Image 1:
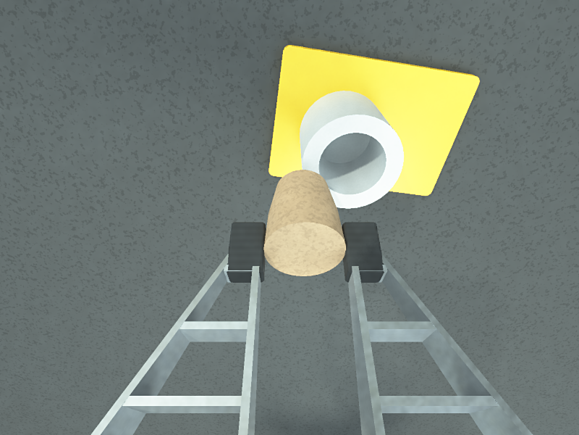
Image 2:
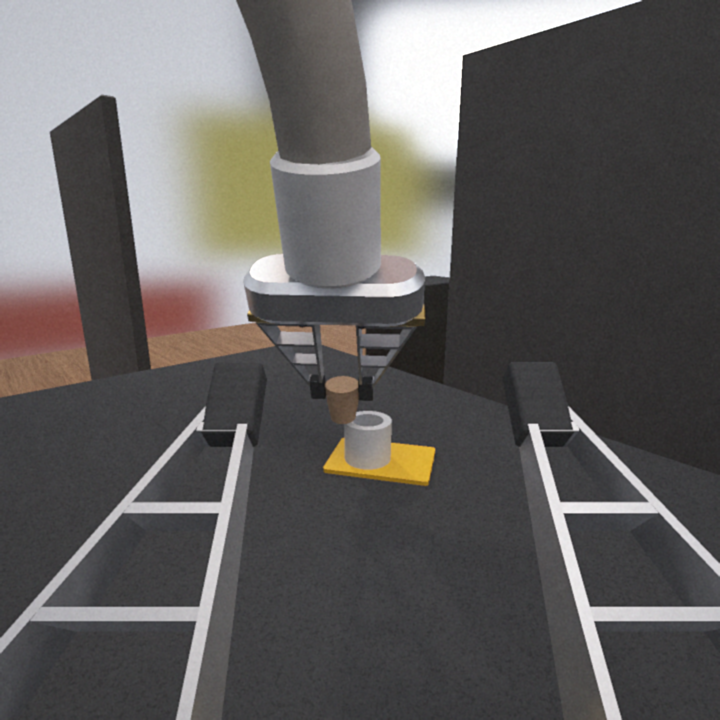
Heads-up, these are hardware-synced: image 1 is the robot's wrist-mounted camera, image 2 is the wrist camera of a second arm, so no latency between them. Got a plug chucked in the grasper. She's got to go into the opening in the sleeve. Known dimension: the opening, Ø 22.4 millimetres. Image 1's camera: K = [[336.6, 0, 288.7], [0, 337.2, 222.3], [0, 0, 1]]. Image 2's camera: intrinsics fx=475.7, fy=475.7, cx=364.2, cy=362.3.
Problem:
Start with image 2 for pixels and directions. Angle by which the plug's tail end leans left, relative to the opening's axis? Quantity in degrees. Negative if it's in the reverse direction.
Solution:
1

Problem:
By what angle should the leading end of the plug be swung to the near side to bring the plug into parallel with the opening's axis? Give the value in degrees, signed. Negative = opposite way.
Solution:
10

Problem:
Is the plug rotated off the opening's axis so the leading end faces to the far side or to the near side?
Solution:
Far side

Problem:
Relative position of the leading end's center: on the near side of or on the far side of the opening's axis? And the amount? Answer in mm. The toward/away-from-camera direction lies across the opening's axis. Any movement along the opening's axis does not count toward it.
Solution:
5 mm to the near side

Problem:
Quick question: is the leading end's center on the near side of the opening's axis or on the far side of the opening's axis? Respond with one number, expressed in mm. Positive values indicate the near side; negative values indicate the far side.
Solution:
5
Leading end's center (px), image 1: x=302, y=190
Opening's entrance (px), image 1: x=352, y=165
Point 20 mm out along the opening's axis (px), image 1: x=363, y=195
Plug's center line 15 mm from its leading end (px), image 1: x=303, y=222
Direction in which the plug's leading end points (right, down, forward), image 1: [0.00, -0.70, 0.71]
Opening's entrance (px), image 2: x=367, y=420
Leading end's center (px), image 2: x=343, y=417
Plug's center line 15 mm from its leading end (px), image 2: x=342, y=398
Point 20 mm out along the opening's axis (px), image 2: x=368, y=393
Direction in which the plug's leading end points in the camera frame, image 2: [0.01, 0.89, 0.45]
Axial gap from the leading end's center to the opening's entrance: 5 mm
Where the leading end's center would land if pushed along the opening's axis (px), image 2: x=343, y=423
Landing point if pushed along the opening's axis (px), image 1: x=301, y=184

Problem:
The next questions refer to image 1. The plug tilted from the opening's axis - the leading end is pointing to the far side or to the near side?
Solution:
Near side

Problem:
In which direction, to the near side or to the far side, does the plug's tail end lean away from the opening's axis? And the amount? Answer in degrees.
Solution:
10° to the far side
